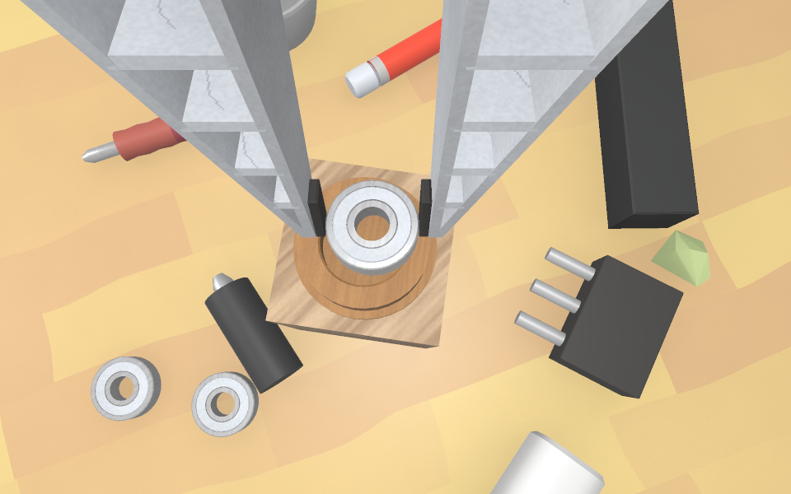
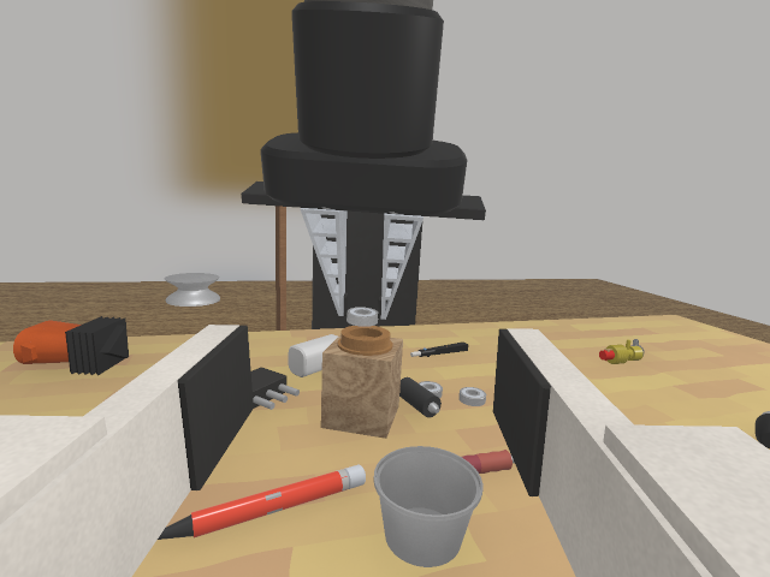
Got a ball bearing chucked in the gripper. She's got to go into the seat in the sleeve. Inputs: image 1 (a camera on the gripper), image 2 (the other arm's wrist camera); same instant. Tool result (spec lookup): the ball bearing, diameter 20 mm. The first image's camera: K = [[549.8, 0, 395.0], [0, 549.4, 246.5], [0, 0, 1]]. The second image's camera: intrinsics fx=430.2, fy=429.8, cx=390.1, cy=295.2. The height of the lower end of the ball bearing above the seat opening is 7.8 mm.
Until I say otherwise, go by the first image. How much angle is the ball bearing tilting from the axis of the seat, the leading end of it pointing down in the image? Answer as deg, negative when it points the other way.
+3
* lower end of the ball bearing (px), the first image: (373, 231)
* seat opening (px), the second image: (365, 332)

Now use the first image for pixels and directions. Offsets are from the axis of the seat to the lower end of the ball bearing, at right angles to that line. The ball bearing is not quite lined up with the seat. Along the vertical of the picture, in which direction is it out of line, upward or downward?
Upward

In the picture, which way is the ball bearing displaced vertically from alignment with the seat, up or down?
Up
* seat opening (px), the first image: (363, 241)
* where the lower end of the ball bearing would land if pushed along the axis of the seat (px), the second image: (361, 332)
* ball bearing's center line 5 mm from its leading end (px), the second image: (362, 313)
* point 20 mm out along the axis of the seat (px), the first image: (359, 220)
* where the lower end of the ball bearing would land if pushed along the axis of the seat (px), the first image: (374, 238)
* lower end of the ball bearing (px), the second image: (362, 320)
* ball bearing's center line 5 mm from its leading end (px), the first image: (372, 225)

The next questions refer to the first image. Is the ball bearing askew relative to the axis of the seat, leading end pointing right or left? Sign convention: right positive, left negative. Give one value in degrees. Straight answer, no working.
+2

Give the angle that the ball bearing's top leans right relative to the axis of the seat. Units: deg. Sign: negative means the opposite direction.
-2
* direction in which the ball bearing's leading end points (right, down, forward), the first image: [0.02, 0.24, 0.97]
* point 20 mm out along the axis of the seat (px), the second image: (367, 302)

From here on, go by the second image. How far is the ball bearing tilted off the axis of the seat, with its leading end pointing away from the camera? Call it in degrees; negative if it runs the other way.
+3
